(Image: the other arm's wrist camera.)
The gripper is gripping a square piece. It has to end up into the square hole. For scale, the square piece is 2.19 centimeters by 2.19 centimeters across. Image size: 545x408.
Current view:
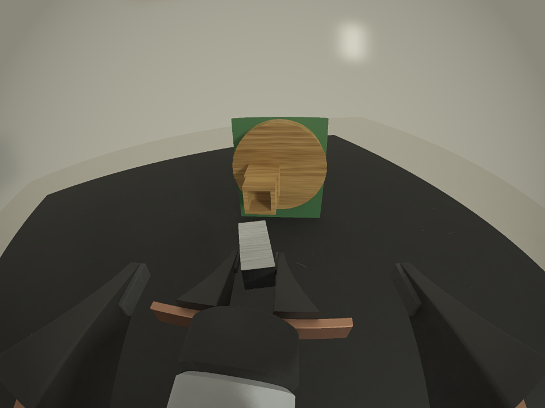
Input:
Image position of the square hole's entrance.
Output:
(259, 201)
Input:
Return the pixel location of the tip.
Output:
(252, 232)
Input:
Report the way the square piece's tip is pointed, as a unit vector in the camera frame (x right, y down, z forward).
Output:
[-0.15, -0.54, 0.83]
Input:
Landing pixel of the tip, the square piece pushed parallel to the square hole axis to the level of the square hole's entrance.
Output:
(259, 202)
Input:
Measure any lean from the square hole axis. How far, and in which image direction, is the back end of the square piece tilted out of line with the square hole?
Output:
13° to the right
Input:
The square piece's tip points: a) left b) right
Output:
a
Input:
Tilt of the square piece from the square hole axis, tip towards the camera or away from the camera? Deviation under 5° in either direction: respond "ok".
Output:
ok
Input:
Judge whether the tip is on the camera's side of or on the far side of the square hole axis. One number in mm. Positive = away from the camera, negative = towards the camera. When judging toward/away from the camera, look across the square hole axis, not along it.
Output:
2
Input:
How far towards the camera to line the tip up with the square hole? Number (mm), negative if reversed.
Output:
2
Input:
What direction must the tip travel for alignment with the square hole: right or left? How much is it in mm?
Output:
0 mm
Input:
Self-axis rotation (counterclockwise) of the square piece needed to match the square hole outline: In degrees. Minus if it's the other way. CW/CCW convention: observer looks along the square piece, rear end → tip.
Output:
0
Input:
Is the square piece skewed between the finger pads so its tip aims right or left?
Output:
Left
